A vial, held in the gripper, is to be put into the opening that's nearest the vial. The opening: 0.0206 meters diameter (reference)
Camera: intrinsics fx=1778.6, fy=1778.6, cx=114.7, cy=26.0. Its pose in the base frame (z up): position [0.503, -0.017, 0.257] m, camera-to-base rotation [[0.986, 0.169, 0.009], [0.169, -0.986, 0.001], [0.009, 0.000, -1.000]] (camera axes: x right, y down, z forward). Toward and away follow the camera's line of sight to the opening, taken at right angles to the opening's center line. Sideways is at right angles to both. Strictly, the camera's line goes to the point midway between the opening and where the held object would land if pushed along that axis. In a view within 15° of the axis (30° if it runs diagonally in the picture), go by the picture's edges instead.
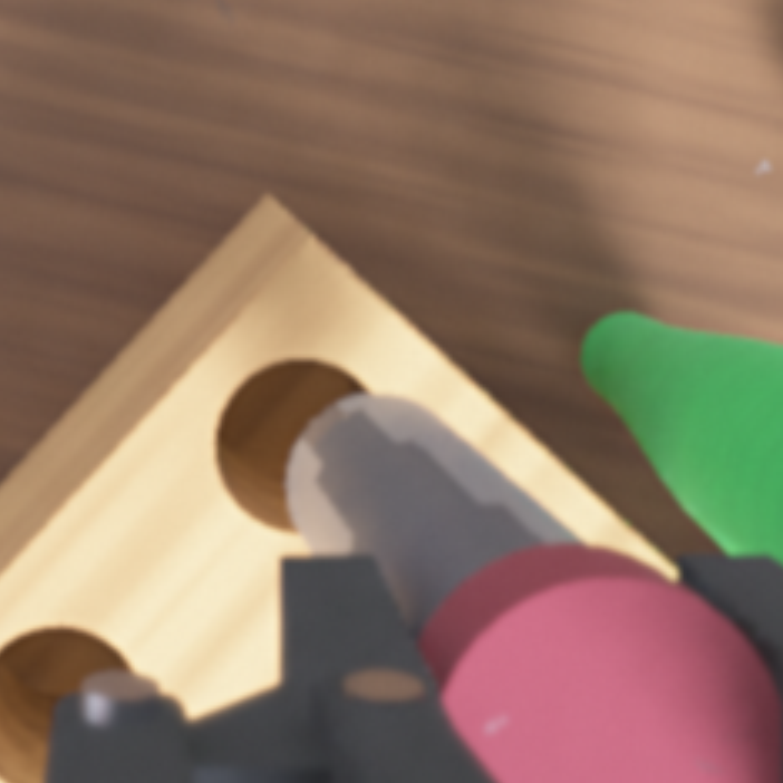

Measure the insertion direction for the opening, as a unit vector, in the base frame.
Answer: [0.00, 0.00, -1.00]
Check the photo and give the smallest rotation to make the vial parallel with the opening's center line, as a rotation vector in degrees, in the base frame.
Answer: [1, -3, 0]
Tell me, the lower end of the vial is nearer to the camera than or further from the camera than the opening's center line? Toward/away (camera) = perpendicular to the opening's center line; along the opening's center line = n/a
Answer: further
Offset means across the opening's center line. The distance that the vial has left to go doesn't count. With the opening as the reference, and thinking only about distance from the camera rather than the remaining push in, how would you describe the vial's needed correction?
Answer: Closer to the camera
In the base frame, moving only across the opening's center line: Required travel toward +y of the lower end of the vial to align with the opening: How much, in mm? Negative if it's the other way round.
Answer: -0.7
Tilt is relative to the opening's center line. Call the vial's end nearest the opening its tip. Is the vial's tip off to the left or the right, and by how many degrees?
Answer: The left, 3°
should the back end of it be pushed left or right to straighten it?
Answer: left
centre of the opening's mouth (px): (302, 446)
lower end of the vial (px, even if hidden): (376, 483)
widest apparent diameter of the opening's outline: 178 px
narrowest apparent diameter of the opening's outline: 176 px
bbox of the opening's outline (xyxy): [213, 357, 390, 534]
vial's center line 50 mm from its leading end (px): (504, 635)
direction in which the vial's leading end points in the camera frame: [-0.06, 0.02, 1.00]
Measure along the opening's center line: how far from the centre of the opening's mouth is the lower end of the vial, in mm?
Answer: Hard to tell when looking along the axis: roughly 10 to 32 mm. A side view would help.
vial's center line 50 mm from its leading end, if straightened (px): (475, 645)
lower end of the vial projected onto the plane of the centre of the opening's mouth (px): (356, 449)
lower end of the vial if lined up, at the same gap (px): (318, 479)
